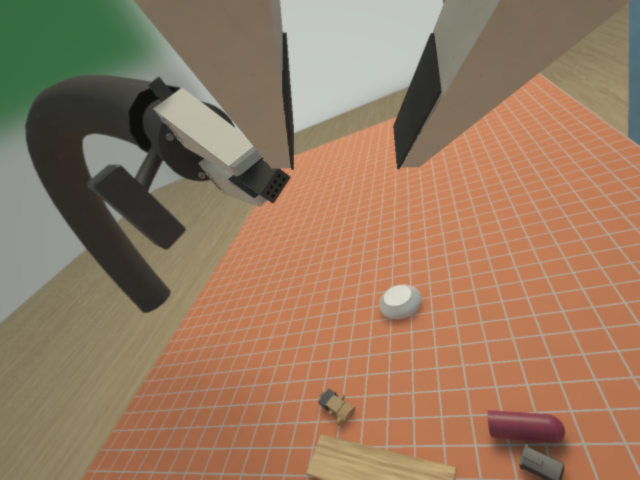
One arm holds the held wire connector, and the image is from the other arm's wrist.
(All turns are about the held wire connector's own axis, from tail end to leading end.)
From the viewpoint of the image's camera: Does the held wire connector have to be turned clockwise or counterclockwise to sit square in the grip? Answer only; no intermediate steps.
clockwise
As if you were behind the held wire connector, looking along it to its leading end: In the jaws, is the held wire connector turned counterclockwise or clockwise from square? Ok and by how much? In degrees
clockwise, 18 degrees
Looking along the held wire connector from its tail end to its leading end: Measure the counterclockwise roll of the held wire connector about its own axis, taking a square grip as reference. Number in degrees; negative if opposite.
-18
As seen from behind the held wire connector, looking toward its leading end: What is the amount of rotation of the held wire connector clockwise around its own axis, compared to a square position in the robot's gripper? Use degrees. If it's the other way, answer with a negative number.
18
